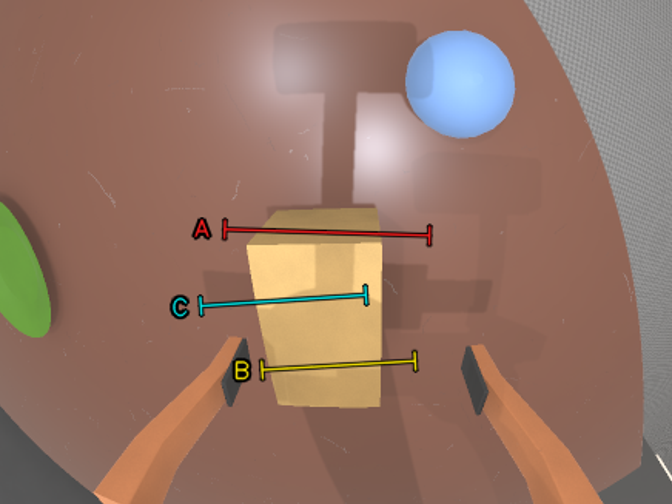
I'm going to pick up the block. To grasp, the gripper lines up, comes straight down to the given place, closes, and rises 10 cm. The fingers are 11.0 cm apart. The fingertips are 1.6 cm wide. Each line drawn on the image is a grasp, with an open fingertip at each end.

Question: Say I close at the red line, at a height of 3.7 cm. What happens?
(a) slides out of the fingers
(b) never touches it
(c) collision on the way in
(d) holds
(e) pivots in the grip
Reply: d
